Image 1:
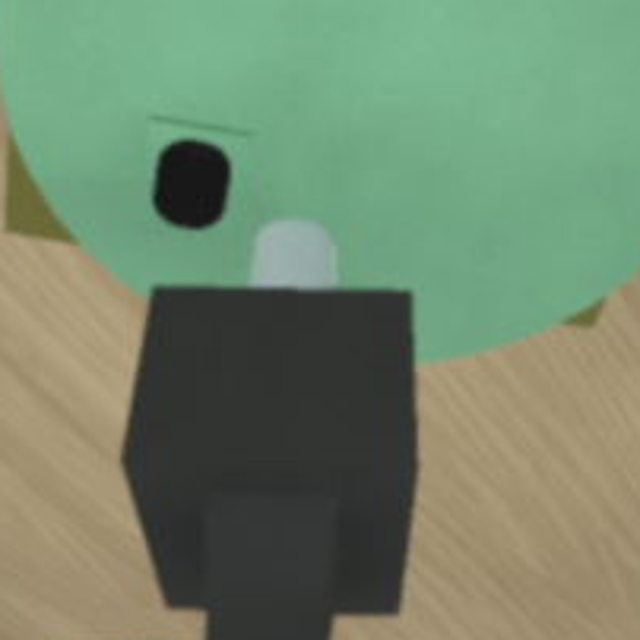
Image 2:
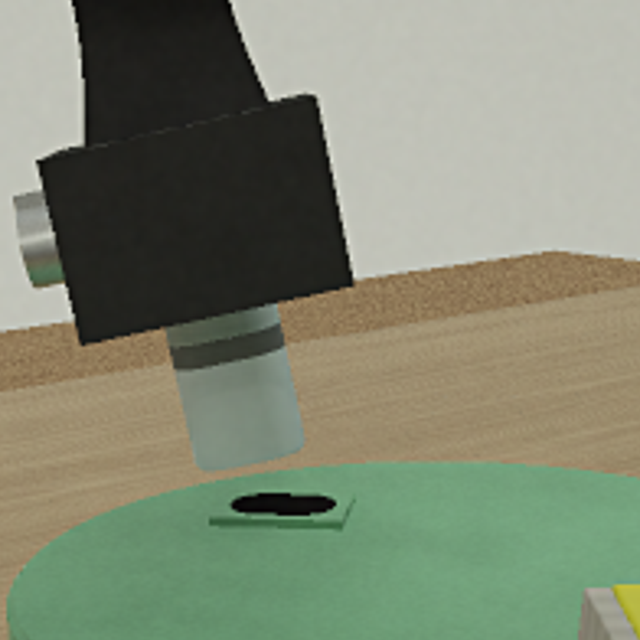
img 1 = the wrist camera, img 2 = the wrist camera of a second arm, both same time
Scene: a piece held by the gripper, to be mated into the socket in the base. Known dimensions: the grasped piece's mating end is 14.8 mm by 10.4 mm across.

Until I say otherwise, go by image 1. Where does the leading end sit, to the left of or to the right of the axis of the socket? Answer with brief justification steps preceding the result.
Leading end at (294, 257), socket at (191, 185)
Gap along the axis ≈ 11.2 mm
Pushed straight in, it lands at (296, 212)
Its miss has a component of 107.9 px to the right
Scale that way ≈ 7.07 px/mm
Offset = 107.9 / 7.07 = 15.3 mm
Answer: Right

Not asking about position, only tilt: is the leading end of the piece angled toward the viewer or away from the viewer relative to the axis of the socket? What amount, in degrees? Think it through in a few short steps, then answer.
If it were straight, the piece would be seen about 36° from end-on
It's seen about 46° from end-on
Its tail end leans 46 - 36 = 10° away from the viewer, so its leading end points toward the viewer
Answer: 10 degrees toward

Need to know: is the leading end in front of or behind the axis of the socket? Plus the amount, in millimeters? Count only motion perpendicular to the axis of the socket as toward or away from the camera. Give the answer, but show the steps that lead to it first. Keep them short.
Image 1: leading end at (294, 257), socket at (191, 185)
Image 2: leading end at (251, 455), socket at (282, 504)
Let g be the gap along the axis, d the offset away from image 1's camera, and s the offset to the right in image 1
s ≈ 15.3 mm
In image 1 it looks 6.5 mm out along the axis: 0.53 g + 0.84 d - 0.08 s = 6.5
In image 2 it looks 6.5 mm out along the axis: 0.96 g + 0.03 d - 0.28 s = 6.5
Solving: g = 11.2 mm, d = 2.1 mm
Answer: 2.1 mm behind

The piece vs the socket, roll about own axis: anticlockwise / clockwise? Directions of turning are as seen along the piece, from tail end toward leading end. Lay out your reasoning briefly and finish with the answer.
Across its leading end, its midline runs from (257, 256) to (331, 258)
Matched to the socket, that would run from (258, 251) to (331, 263)
So it's rolled about 12° anticlockwise
Answer: Anticlockwise

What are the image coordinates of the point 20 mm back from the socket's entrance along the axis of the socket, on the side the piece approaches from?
(173, 269)

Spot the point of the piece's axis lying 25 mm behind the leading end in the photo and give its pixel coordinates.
(284, 409)

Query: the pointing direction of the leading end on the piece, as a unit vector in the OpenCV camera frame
[0.03, -0.69, 0.73]

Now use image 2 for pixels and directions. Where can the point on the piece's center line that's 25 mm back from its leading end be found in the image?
(210, 270)

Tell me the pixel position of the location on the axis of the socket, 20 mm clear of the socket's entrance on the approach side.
(279, 366)

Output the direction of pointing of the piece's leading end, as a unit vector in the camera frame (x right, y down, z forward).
[0.22, 0.95, 0.22]

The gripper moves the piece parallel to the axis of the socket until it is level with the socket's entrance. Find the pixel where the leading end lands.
(253, 536)

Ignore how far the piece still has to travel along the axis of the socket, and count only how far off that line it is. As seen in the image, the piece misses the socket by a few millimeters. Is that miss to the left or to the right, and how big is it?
To the left, 4.2 mm

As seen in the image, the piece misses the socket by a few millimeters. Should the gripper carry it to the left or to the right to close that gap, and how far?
To the right, 4.2 mm
